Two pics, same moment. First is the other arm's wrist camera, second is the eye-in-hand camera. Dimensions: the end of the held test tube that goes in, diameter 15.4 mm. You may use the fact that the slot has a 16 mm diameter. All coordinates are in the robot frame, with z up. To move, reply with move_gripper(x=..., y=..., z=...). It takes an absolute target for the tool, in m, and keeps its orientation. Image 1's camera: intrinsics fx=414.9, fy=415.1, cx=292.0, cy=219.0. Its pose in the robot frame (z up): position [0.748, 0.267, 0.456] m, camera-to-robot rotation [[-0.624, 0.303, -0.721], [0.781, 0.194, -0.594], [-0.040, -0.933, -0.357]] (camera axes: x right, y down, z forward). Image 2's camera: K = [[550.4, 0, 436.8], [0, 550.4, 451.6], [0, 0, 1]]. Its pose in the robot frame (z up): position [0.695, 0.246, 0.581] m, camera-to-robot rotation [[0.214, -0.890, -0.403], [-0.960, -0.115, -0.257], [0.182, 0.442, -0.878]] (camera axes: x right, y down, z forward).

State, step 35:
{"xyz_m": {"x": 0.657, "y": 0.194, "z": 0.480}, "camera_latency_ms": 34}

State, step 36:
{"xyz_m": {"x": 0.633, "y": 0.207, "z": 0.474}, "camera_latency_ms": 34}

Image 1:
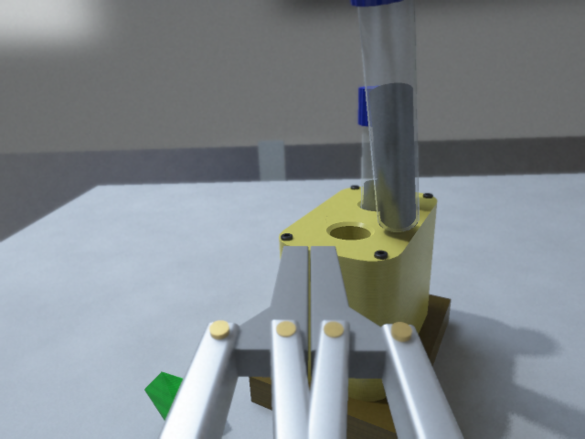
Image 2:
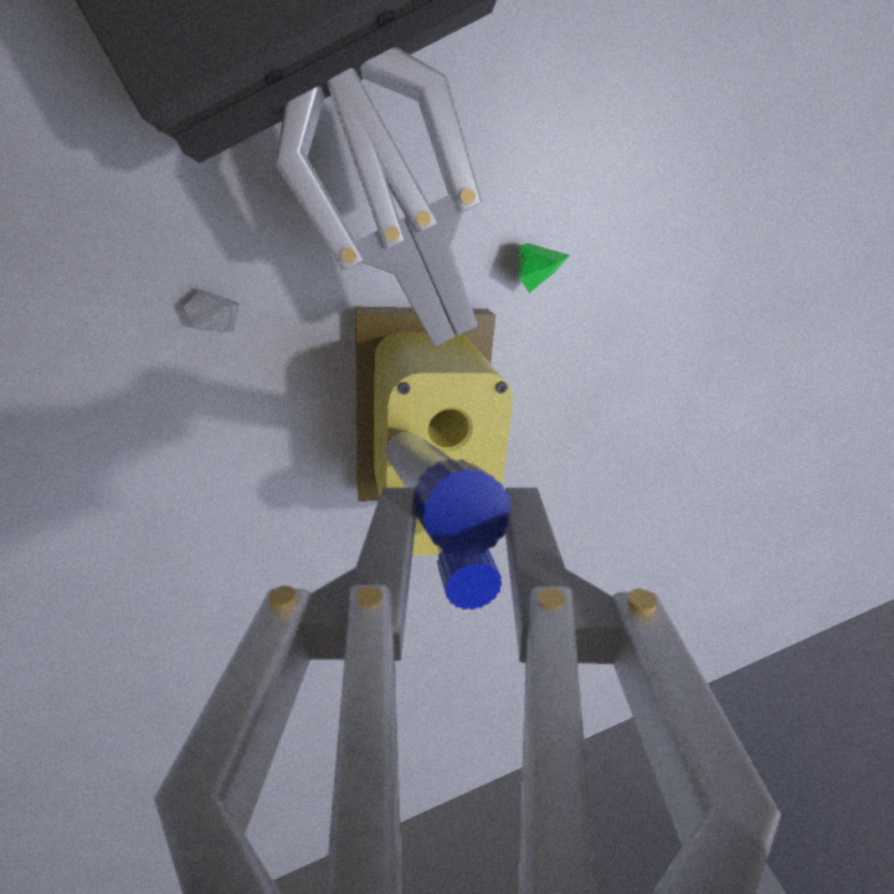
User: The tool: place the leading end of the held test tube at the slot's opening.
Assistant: move_gripper(x=0.642, y=0.191, z=0.470)
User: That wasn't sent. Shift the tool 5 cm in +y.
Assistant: move_gripper(x=0.633, y=0.257, z=0.474)
